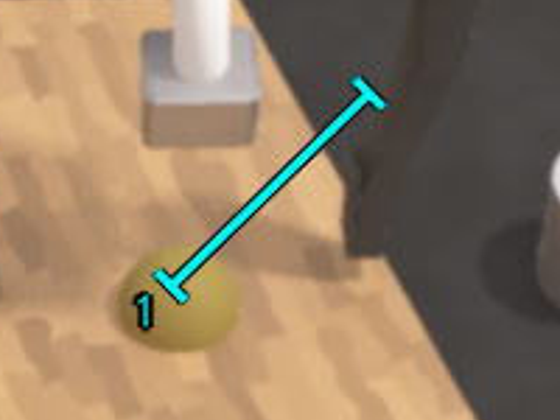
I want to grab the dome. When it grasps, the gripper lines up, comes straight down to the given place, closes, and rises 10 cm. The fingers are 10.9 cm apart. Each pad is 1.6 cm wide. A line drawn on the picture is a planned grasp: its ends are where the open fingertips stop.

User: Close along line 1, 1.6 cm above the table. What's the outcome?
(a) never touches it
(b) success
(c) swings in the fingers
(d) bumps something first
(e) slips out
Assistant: d
